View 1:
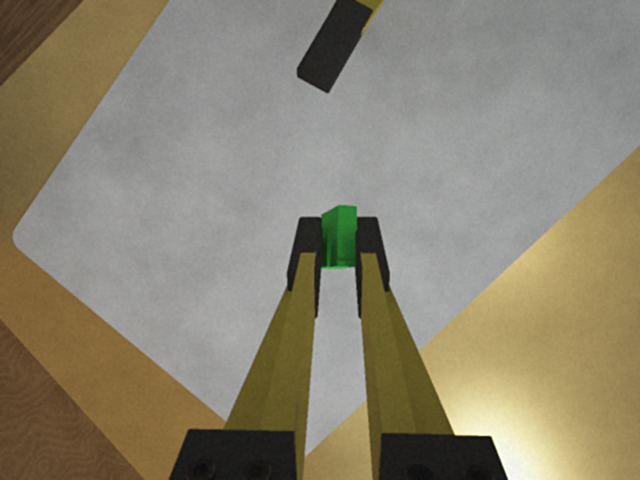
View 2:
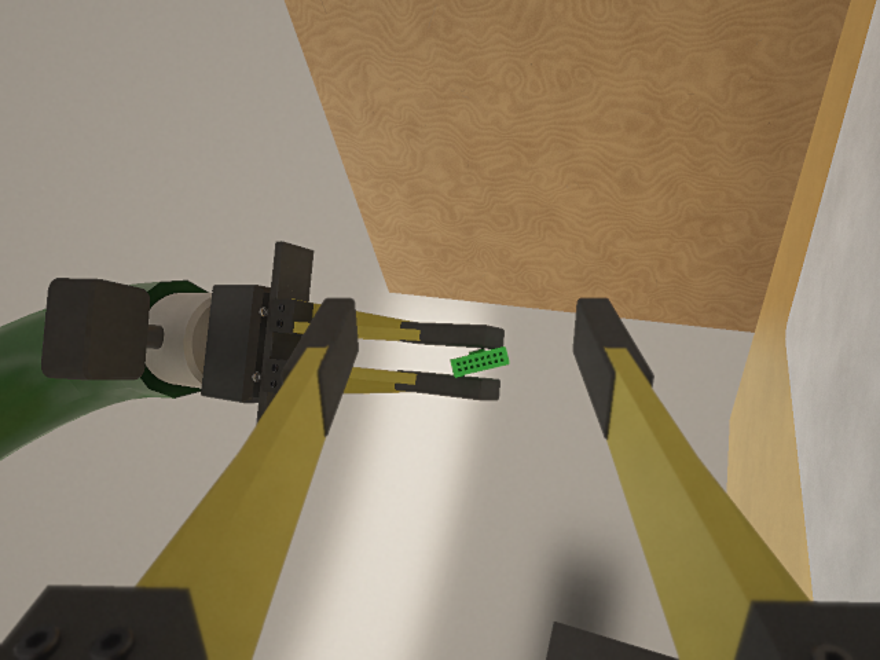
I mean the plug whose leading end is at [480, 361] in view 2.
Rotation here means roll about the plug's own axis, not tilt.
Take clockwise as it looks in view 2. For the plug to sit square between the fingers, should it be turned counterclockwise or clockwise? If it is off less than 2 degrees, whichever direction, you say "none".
Clockwise
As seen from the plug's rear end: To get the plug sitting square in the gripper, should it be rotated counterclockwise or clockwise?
Counterclockwise
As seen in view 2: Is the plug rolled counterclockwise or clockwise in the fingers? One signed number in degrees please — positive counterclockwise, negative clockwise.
18
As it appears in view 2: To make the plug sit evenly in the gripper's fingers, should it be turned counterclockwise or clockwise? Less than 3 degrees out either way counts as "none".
Clockwise
